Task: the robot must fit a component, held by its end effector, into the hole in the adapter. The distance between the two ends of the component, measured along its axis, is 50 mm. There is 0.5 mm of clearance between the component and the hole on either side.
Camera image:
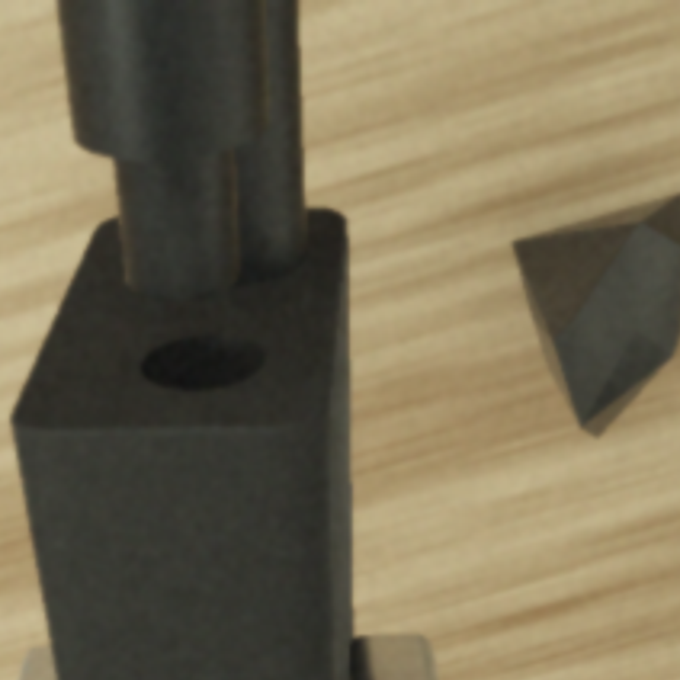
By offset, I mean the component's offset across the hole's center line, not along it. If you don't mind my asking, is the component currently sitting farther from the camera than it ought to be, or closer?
closer
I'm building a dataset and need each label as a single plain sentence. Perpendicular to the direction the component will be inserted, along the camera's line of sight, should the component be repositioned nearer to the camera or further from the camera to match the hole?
It should be repositioned further from the camera.
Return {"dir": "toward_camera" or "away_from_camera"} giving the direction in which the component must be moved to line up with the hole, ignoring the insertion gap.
{"dir": "away_from_camera"}
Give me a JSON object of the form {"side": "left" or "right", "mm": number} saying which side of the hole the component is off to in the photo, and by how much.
{"side": "left", "mm": 0.7}
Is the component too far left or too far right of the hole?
left
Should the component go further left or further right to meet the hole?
right
